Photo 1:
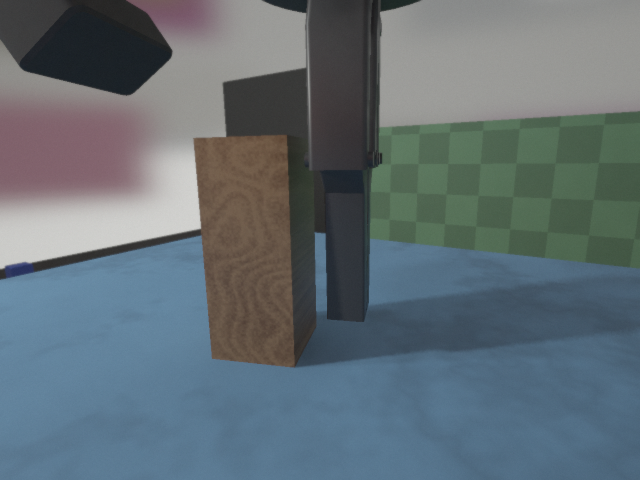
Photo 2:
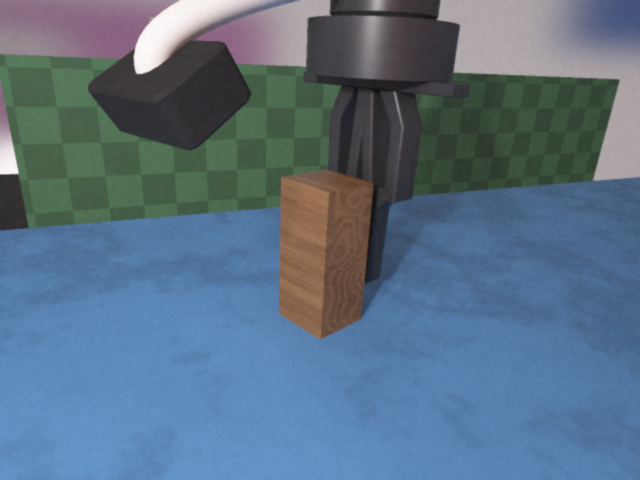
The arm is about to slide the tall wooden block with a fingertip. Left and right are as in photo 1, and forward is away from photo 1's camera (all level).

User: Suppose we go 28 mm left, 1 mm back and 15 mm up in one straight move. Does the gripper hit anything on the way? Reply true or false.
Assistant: true
